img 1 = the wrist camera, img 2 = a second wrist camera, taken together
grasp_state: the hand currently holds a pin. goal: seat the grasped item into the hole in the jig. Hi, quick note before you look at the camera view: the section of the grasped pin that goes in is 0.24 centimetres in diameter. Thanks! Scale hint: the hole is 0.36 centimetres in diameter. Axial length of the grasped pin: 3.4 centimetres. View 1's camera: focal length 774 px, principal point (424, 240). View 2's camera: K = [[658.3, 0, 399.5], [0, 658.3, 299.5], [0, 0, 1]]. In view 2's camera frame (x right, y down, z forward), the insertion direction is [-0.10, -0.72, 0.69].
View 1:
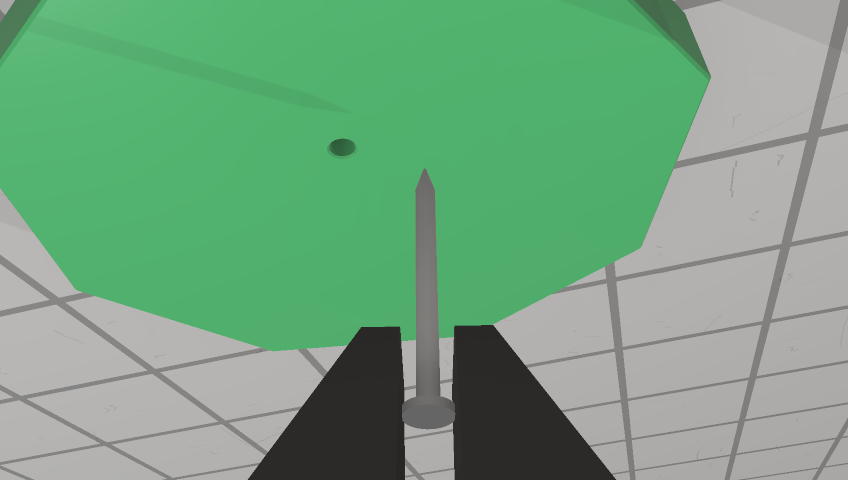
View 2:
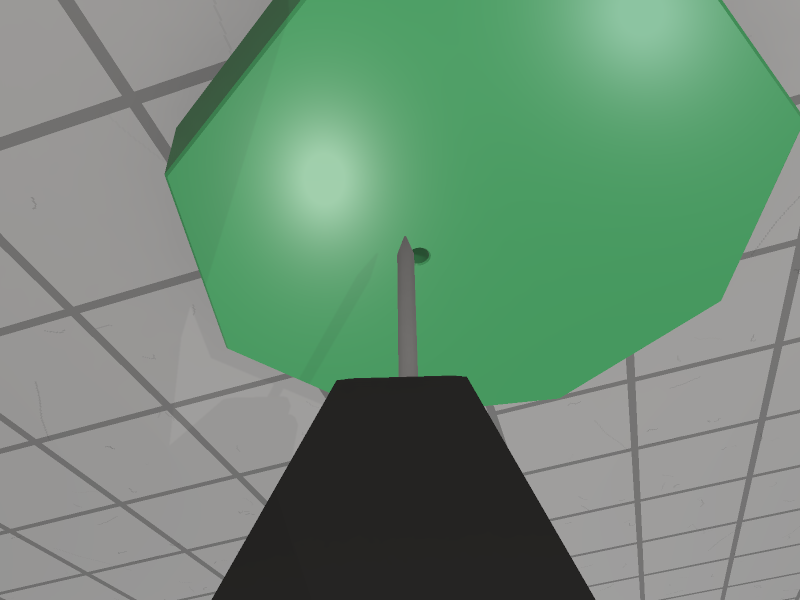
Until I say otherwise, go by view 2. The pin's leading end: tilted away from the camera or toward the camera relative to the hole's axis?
toward
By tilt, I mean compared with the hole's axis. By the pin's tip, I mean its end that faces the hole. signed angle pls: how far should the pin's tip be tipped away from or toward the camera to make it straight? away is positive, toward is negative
+4°
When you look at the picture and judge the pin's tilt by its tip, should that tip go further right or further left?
The tip should go further left.
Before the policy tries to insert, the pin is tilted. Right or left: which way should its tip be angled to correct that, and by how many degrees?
Left, 5 degrees
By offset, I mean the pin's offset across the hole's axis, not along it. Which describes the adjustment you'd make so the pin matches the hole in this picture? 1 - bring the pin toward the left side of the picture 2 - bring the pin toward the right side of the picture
2
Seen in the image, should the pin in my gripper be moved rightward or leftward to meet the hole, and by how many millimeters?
Rightward, 2 mm
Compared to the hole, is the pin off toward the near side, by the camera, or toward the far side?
Toward the near side, 11 mm.
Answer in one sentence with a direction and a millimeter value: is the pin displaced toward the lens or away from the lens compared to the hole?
It is displaced 11 mm toward the lens.
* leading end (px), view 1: (424, 169)
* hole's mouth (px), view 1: (342, 148)
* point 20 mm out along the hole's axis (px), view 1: (346, 276)
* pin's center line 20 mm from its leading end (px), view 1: (426, 299)
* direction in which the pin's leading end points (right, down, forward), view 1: [-0.01, -0.77, 0.63]
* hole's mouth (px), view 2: (418, 256)
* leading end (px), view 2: (405, 236)
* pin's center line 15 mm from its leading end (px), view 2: (406, 317)
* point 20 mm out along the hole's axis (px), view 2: (434, 349)
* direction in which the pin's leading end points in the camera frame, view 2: [-0.01, -0.77, 0.63]
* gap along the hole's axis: 7 mm
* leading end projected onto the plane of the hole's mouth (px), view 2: (400, 208)
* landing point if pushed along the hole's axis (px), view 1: (420, 130)
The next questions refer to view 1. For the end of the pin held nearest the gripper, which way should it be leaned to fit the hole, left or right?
right
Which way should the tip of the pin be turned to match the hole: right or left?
Left
